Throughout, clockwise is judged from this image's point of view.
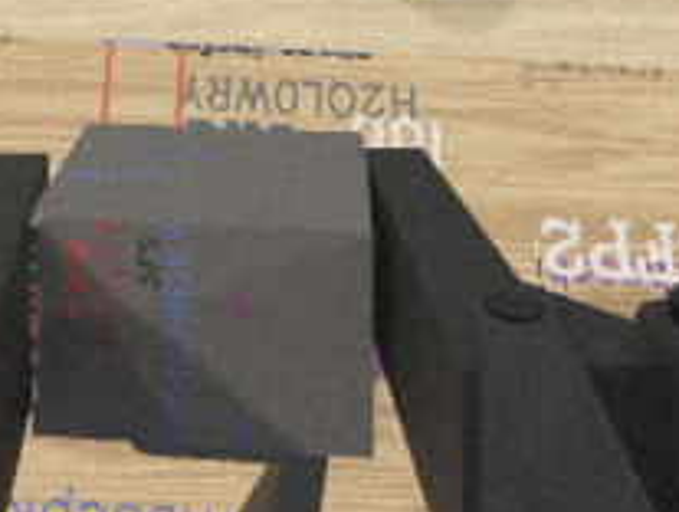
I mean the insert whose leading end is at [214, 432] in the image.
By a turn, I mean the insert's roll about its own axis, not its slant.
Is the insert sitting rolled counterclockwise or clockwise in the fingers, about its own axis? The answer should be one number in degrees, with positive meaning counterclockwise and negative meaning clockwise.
-8
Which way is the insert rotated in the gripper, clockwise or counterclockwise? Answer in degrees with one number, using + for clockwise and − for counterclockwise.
8
